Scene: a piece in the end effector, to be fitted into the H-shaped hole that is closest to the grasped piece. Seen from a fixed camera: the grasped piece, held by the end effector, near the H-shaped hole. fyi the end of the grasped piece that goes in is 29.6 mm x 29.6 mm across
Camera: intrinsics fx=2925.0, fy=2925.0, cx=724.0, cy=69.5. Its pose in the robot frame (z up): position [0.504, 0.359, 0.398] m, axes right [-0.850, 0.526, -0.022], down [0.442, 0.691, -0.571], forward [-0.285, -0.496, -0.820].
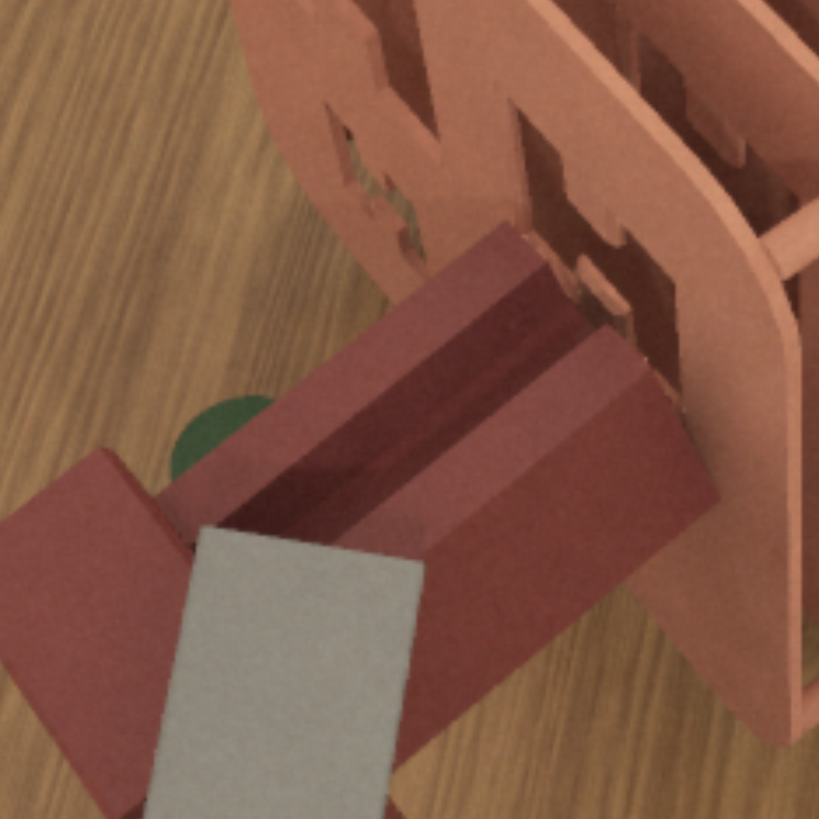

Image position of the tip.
(614, 360)
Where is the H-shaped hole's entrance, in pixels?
(590, 257)
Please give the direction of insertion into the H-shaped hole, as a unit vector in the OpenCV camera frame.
[0.79, -0.51, 0.34]
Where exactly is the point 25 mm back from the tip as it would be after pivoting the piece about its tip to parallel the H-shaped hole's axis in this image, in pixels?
(438, 479)
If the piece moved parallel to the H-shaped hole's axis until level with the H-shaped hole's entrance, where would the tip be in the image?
(633, 347)
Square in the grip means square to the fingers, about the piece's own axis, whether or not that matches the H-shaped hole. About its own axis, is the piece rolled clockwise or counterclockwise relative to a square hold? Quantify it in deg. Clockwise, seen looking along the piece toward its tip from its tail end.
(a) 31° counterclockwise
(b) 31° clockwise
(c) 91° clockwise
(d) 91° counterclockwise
a
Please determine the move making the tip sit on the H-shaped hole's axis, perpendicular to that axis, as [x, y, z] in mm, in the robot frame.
[0.8, -7.3, 10.7]
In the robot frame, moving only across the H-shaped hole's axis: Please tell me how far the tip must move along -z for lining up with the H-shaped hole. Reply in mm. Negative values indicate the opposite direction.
-11
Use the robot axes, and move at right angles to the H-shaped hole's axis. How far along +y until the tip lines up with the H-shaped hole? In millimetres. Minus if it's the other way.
-7
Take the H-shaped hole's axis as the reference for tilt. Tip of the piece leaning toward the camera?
Yes
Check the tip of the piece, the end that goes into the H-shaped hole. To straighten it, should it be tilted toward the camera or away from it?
Away from it
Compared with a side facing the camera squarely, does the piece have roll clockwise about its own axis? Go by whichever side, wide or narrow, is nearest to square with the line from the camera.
No
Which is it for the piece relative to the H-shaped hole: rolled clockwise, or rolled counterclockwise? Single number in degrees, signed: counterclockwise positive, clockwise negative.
11
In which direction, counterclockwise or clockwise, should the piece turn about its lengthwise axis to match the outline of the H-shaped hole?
Clockwise
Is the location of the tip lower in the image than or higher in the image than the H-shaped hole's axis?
Lower
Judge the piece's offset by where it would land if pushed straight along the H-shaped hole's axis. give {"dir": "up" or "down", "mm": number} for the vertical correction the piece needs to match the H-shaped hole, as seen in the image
{"dir": "up", "mm": 11}
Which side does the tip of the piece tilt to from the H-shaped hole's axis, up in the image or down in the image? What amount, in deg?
5° up
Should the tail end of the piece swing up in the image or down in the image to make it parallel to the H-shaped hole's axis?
Up
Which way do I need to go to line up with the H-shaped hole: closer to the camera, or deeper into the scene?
Closer to the camera.
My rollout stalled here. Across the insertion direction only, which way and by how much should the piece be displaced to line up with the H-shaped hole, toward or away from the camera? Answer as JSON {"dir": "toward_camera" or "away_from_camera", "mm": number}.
{"dir": "toward_camera", "mm": 6}
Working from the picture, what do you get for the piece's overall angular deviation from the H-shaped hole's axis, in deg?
9
